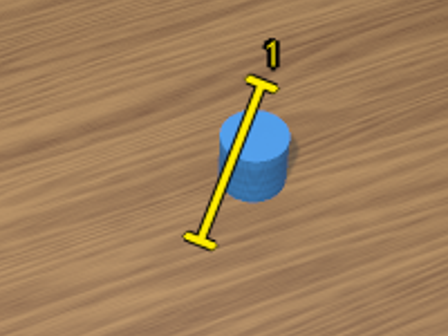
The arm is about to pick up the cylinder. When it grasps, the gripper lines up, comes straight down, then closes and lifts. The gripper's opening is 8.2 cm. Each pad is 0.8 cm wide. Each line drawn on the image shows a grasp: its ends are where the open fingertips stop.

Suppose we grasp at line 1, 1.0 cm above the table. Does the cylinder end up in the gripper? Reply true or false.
true
